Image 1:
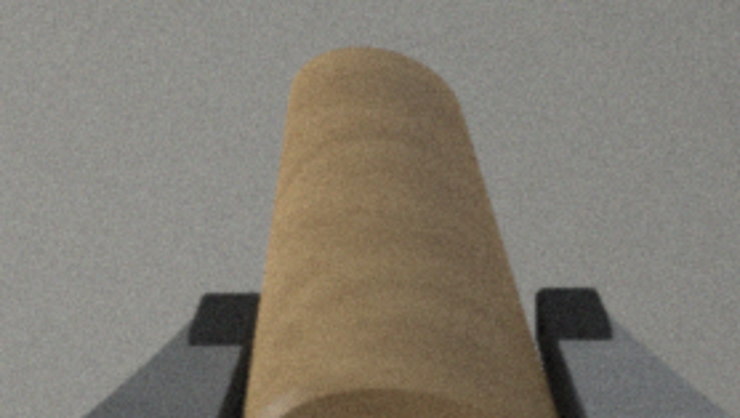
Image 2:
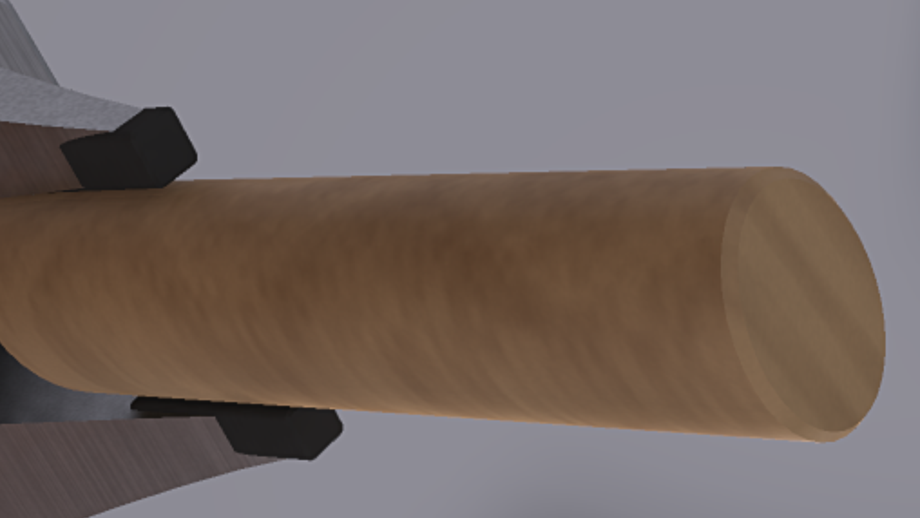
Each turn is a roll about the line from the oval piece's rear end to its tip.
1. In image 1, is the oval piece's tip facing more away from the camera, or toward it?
Away
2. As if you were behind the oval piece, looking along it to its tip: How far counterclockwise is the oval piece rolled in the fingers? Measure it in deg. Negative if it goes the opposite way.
-20.1
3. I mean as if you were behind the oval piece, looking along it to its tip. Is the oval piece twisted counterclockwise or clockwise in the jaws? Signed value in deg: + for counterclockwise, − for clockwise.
-20.1
